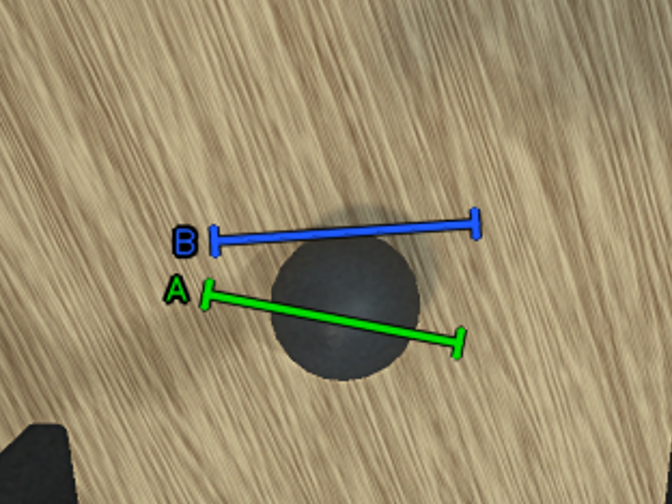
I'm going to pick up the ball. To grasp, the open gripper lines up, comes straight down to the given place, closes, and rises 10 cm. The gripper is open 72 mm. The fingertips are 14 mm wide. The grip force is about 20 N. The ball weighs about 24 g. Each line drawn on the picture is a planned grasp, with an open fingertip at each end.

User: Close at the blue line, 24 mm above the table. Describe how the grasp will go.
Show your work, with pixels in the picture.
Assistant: Open fingertips: (214, 241) and (475, 223)
Way in: clear.
The fingers overlap it by 10 mm from their tips.
They meet a corner or a slope.
That's too steep for friction to hold.
Answer: It slips out as the fingers close.
